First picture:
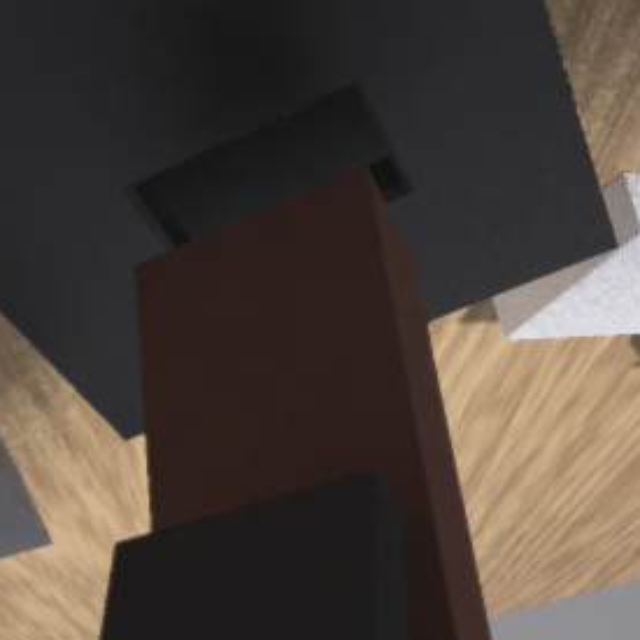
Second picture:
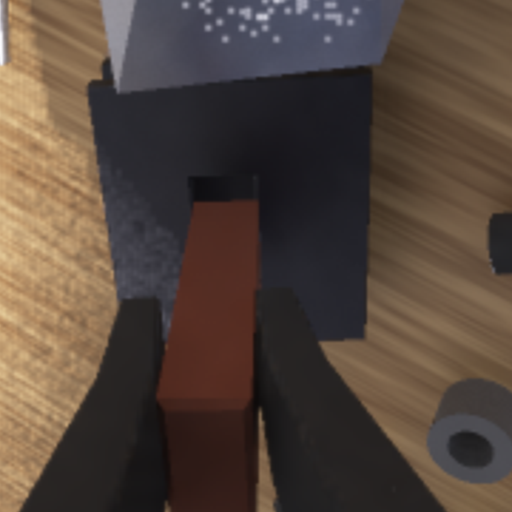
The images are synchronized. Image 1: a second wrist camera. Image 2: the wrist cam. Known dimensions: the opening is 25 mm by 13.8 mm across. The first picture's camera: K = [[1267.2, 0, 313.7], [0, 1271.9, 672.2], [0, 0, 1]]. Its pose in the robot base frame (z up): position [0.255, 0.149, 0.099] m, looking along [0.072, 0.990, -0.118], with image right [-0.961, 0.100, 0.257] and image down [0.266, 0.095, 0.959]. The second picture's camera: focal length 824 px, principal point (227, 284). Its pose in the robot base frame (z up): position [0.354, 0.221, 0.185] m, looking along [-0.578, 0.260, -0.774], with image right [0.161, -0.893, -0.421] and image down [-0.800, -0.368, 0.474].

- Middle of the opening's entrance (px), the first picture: (270, 190)
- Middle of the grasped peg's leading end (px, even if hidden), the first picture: (275, 254)
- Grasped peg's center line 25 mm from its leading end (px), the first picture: (302, 456)
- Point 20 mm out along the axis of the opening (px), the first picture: (290, 336)
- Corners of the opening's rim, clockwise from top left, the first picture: (131, 192), (355, 88), (404, 189), (196, 279)
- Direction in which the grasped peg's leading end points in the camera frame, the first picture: [-0.11, -0.88, 0.47]
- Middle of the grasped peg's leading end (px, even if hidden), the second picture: (229, 251)
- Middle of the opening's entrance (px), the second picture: (225, 229)
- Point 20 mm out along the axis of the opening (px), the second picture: (221, 272)
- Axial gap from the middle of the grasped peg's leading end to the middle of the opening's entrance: 10 mm
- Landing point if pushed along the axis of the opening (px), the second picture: (231, 229)
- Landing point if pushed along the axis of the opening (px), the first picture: (265, 182)
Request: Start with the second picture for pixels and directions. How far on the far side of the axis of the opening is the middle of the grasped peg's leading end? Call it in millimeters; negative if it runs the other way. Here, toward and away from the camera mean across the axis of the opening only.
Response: 0
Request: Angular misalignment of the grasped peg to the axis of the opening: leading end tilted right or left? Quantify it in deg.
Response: 0.0°
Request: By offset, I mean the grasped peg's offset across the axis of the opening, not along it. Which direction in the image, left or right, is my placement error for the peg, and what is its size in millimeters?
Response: Right, 1 mm
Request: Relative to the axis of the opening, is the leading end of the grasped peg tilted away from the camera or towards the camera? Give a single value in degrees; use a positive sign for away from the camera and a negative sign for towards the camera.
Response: 0.0
